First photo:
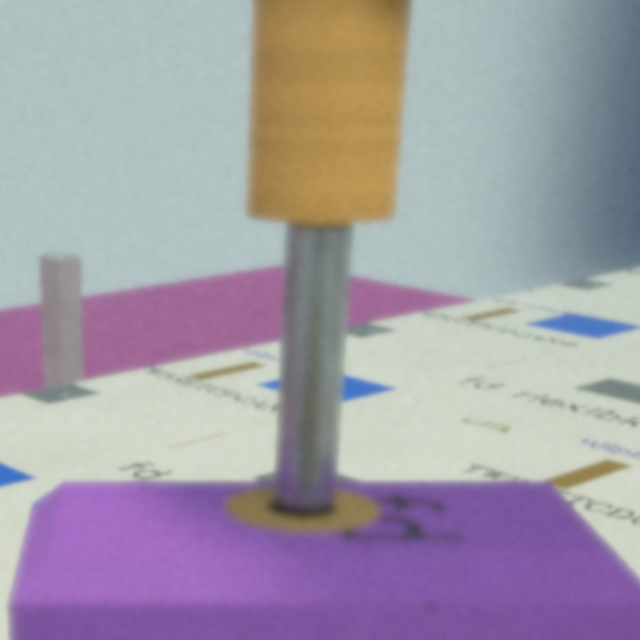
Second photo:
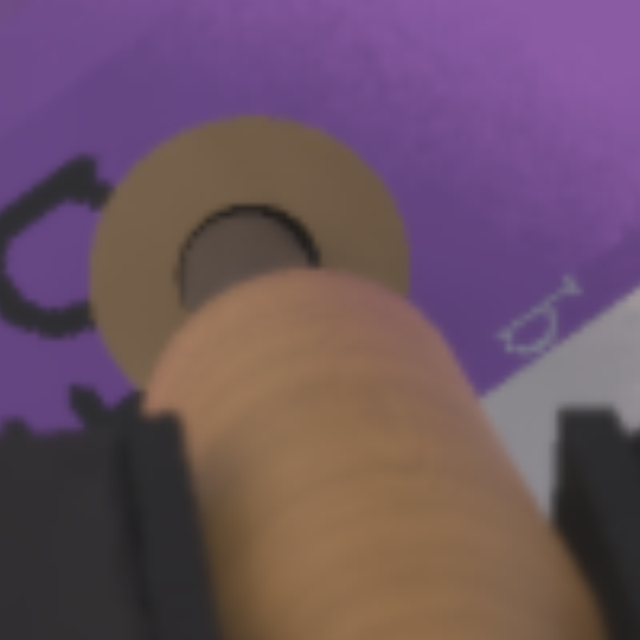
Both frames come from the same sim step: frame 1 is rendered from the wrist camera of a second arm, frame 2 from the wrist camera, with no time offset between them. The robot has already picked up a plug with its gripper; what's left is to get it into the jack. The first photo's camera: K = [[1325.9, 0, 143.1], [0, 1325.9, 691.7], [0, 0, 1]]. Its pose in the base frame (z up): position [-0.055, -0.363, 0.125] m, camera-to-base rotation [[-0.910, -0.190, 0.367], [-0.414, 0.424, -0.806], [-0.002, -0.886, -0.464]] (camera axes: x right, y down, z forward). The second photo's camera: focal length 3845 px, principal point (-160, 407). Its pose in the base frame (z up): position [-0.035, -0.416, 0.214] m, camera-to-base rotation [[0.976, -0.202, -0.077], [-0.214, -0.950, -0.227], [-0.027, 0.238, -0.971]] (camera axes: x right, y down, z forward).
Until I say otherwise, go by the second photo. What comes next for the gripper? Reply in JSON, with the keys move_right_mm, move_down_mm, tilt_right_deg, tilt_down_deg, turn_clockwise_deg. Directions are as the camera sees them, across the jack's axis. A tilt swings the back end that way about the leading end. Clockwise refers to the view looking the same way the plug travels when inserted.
{"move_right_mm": 0.2, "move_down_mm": 0.1, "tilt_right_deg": 0, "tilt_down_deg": 0, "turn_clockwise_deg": 0}
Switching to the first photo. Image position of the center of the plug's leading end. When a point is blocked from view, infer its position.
(304, 506)
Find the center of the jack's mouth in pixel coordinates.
(301, 507)
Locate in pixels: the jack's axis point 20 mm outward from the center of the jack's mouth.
(319, 181)
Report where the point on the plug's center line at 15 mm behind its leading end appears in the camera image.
(317, 267)
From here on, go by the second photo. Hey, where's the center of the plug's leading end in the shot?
(242, 272)
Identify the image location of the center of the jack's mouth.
(249, 273)
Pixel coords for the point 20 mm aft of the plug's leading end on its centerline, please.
(313, 448)
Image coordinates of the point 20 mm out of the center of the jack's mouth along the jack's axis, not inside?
(320, 449)
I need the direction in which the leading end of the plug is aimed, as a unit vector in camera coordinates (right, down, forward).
[0.01, -0.27, 0.96]
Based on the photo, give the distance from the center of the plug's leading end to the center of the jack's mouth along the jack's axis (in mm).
0.1
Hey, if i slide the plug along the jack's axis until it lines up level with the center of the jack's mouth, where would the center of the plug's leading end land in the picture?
(242, 271)
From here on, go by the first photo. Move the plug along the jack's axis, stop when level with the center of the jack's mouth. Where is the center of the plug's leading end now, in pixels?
(303, 508)
